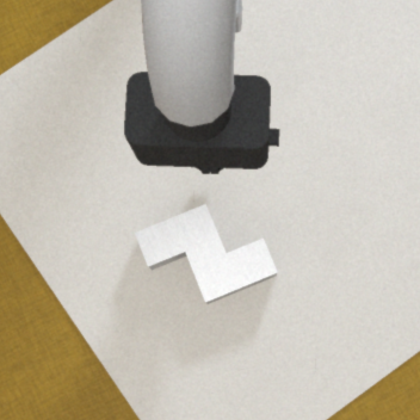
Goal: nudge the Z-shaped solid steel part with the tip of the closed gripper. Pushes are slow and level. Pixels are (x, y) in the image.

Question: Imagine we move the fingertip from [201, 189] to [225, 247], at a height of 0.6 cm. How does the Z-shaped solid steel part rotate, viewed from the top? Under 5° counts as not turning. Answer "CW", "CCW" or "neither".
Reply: CW

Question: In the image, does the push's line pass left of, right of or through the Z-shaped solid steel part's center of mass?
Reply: Right of it

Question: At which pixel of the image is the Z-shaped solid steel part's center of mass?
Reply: [206, 254]

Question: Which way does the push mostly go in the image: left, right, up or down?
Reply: down
